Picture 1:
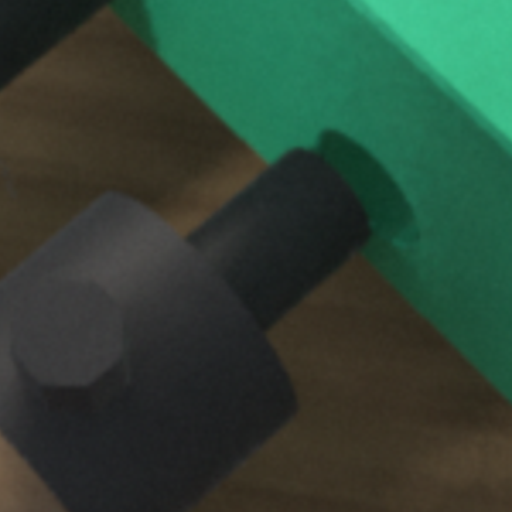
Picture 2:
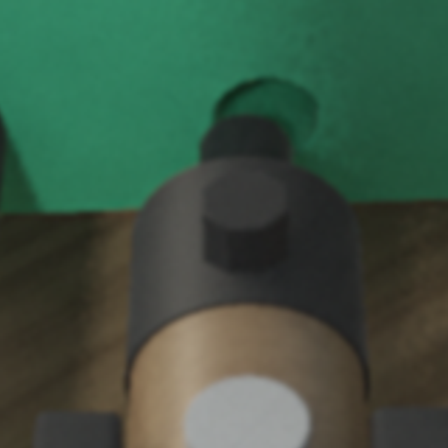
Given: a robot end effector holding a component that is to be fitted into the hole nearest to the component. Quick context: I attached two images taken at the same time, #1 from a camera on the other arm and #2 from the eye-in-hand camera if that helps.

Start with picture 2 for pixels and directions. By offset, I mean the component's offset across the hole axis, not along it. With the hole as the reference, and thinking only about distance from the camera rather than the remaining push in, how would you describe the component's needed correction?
Closer to the camera

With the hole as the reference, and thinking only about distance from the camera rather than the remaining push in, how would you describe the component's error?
Further from the camera than the target

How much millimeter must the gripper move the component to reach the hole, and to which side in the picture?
2 mm to the right

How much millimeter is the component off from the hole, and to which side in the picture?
2 mm to the left

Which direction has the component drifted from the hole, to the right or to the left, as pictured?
It has drifted to the left.
